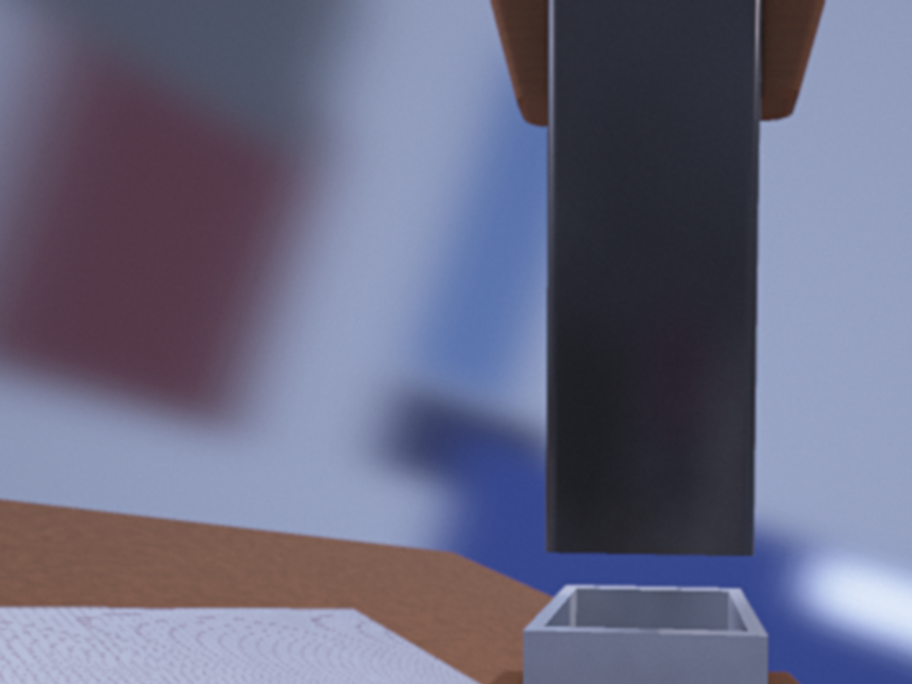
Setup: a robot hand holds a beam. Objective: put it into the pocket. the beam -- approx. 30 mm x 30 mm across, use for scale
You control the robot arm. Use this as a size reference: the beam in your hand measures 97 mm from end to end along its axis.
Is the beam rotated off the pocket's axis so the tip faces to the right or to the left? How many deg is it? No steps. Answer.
0 degrees

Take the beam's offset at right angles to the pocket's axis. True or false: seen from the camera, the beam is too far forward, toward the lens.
True

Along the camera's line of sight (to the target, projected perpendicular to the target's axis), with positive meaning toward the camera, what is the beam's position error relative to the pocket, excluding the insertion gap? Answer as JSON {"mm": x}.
{"mm": 6.3}

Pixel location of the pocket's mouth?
(649, 606)

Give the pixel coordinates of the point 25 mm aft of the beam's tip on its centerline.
(653, 390)

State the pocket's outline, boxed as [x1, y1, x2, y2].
[543, 587, 748, 631]

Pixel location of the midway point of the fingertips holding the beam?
(656, 112)

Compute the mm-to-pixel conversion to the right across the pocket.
5.7

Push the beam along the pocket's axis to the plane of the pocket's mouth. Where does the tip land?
(651, 614)

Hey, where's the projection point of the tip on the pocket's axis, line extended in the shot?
(649, 538)
